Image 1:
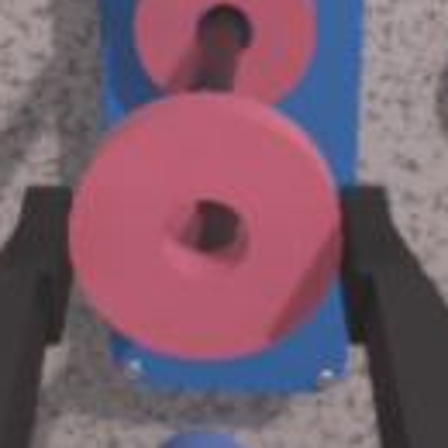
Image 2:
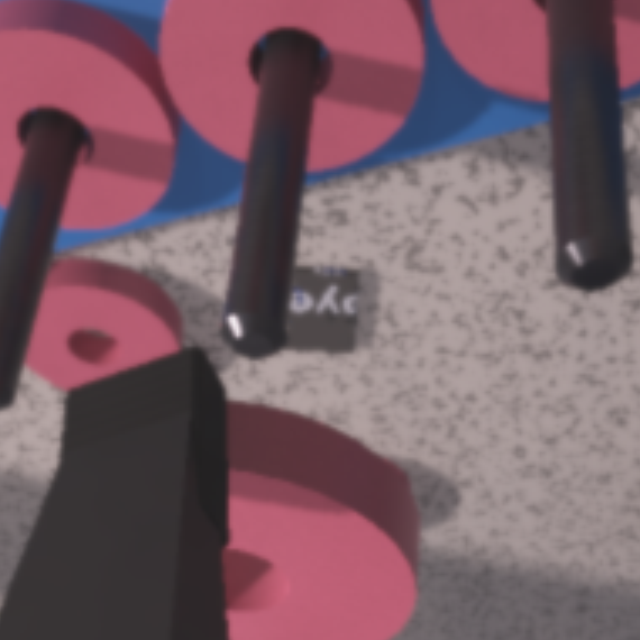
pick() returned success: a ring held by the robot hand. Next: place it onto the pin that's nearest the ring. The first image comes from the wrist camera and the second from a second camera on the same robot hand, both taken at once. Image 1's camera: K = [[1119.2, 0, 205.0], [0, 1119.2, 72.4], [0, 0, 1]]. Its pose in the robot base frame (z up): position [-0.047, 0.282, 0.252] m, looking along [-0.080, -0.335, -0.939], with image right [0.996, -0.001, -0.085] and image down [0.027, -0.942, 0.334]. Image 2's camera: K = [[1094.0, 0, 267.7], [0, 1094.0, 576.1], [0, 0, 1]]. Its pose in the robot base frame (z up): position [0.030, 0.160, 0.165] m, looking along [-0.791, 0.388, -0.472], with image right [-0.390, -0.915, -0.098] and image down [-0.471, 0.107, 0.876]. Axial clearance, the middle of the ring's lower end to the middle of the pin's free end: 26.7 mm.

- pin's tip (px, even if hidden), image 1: (202, 124)
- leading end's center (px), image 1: (205, 213)
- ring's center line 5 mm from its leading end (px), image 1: (205, 229)
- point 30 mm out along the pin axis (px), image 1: (184, 203)
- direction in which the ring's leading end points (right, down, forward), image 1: [0.01, -0.32, 0.95]
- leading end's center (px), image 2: (242, 515)
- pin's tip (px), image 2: (252, 346)
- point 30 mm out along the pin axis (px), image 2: (223, 558)
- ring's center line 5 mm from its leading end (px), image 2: (235, 554)
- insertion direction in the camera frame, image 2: [0.10, -0.88, 0.47]
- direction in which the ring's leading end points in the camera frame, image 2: [0.14, -0.84, 0.52]
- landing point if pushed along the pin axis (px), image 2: (267, 326)
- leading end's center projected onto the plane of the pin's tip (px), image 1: (219, 142)
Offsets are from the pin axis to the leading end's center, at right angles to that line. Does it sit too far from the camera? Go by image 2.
No.
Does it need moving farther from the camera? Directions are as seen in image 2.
Yes.
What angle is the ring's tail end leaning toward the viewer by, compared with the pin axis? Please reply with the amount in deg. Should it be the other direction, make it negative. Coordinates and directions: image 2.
3
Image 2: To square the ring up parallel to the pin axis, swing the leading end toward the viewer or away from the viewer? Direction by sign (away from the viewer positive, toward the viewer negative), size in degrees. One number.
-3
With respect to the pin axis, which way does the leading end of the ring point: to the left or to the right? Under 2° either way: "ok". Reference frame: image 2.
right
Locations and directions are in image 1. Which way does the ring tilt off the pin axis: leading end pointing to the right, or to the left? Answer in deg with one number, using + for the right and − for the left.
-4
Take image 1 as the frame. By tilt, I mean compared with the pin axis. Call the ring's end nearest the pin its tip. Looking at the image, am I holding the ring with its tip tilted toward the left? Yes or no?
Yes
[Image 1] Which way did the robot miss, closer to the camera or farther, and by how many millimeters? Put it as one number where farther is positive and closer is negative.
+3 mm
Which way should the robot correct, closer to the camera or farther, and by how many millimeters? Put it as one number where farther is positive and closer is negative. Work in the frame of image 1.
-3 mm
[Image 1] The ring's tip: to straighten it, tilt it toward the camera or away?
Toward, by 2°.
